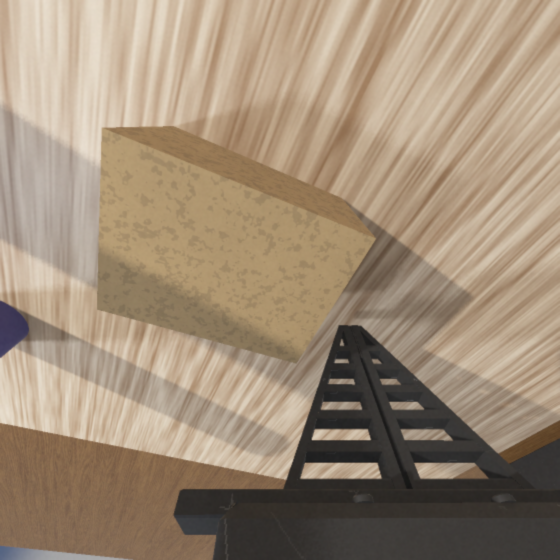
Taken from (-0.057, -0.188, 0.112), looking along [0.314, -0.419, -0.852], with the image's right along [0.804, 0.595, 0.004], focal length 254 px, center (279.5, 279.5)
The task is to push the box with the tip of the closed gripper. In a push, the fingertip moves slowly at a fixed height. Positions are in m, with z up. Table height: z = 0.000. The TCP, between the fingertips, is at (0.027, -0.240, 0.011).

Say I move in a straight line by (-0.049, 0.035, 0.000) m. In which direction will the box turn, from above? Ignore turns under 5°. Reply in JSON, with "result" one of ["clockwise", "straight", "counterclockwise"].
{"result": "counterclockwise"}

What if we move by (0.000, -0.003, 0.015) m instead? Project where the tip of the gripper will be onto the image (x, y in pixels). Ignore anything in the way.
(352, 354)

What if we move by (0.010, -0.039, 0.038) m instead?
(325, 442)

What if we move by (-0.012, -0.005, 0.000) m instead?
(326, 324)
